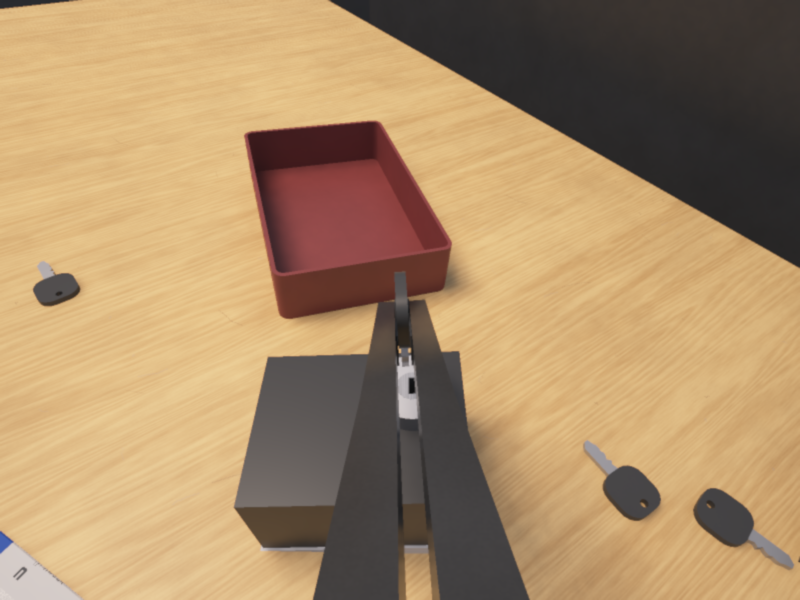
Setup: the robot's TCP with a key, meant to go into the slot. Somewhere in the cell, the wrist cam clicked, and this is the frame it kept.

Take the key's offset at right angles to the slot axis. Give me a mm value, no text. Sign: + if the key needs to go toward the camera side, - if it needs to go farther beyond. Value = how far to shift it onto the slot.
-2.2

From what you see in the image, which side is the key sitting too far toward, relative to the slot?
The left

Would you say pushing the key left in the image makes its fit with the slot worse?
Yes

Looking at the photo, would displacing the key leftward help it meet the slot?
No
